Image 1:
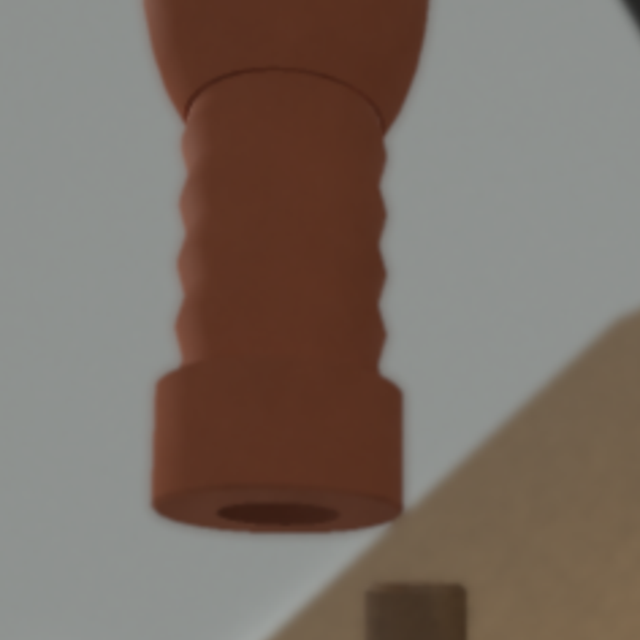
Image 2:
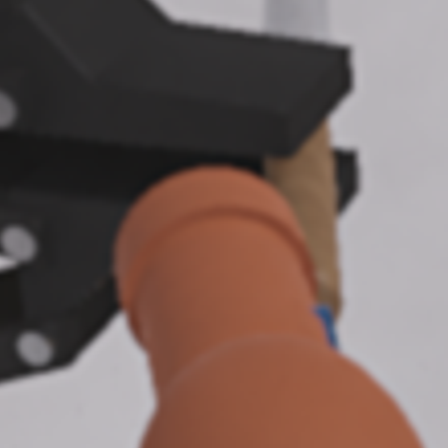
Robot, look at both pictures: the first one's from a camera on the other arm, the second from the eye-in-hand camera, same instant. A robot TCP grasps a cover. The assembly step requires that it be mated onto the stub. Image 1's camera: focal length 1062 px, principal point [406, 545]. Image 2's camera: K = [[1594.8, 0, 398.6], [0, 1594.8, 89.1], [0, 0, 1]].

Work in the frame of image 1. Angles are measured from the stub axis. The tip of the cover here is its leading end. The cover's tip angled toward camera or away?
toward
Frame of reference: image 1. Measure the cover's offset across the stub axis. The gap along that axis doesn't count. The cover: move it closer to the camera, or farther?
Farther
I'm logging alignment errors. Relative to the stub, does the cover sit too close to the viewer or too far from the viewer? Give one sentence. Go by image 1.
It sits too close to the viewer.
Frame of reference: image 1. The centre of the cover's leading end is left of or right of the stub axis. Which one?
Left
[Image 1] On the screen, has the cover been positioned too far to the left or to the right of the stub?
It has been positioned too far to the left.
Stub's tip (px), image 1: [415, 582]
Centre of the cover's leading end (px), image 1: [278, 514]
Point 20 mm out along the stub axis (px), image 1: [415, 325]
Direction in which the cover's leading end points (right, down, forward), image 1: [0.00, 0.99, -0.16]
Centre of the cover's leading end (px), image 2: [208, 252]
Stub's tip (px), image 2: [303, 307]
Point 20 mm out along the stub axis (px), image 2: [305, 419]
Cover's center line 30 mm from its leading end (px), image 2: [259, 422]
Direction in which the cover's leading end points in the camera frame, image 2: [-0.24, -0.35, 0.91]
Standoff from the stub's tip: 5.2 mm
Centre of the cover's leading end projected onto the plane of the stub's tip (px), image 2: [210, 227]
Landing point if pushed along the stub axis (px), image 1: [279, 588]
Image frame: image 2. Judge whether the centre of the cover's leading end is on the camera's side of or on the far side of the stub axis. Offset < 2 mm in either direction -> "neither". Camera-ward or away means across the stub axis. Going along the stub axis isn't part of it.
Camera's side
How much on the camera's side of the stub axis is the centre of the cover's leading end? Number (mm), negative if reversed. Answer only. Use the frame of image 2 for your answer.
8.7
